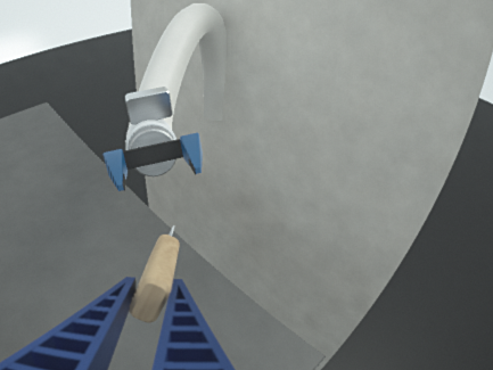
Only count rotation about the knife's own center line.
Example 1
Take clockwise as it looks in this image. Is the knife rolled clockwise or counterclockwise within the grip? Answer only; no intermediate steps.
clockwise
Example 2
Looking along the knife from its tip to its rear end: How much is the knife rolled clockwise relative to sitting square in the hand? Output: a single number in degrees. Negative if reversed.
-25.1
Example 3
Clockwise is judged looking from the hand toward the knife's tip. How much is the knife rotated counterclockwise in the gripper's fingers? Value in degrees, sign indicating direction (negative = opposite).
-25.1
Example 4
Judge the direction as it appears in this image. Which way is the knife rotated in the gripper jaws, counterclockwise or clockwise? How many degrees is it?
clockwise, 25.1°
